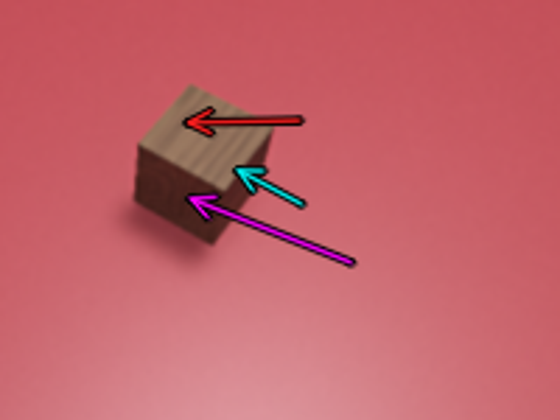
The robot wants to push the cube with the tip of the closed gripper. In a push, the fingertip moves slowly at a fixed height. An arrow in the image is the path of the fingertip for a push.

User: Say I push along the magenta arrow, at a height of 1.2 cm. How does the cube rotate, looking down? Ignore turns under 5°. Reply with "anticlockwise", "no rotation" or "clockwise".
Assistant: clockwise
